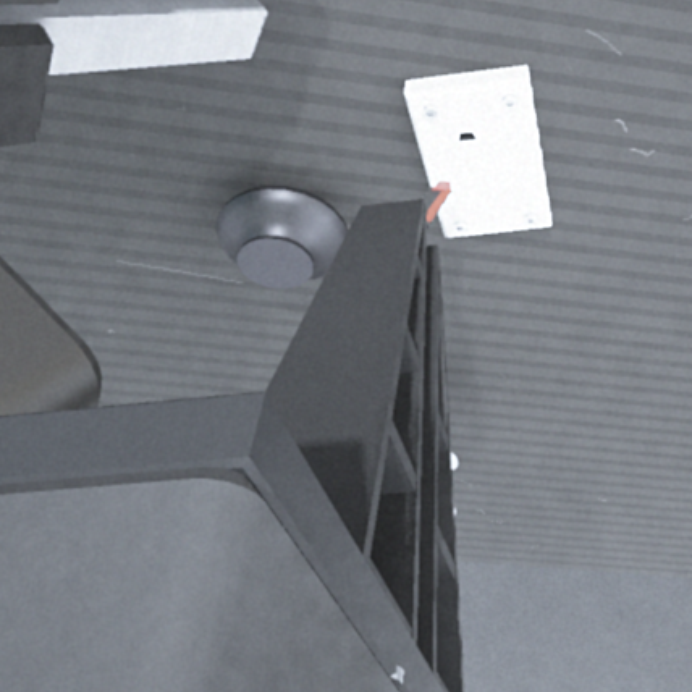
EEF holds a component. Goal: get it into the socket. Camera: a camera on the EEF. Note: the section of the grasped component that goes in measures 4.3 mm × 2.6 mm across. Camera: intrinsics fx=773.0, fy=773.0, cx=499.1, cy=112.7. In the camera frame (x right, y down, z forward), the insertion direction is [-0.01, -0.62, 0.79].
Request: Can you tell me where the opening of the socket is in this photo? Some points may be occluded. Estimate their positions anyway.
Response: (466, 136)
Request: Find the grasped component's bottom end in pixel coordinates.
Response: (444, 185)
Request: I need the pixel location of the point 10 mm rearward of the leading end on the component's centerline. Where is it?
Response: (436, 196)
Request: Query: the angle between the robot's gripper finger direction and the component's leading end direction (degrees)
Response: 27.9
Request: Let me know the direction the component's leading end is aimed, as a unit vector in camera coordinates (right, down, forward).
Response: [0.13, -0.19, 0.97]
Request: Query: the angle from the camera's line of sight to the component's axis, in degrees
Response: 20.3
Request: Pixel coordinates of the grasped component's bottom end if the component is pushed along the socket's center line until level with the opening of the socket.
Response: (446, 161)
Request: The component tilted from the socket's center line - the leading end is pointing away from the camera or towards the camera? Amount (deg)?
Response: 26.2° away
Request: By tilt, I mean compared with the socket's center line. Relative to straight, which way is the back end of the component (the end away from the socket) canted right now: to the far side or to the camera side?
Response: Camera side
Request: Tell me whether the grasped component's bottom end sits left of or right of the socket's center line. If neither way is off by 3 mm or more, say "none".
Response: left
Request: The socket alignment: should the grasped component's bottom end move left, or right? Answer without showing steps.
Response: right
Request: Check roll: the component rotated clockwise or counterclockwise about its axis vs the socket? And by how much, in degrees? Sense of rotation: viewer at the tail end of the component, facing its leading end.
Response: Can't tell exactly from this view: probably between 24.0° clockwise and 6.0° counterclockwise. A closer look or another angle would help.
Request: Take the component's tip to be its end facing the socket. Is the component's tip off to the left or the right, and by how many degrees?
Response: The right, 10.1°
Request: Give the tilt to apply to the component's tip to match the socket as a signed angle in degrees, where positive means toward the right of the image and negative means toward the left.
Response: -10.1°
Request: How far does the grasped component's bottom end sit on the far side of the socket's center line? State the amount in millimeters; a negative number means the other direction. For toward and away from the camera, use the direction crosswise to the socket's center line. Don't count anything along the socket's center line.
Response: 9.0
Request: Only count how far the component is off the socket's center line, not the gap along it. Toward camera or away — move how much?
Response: 9.0 mm toward the camera.
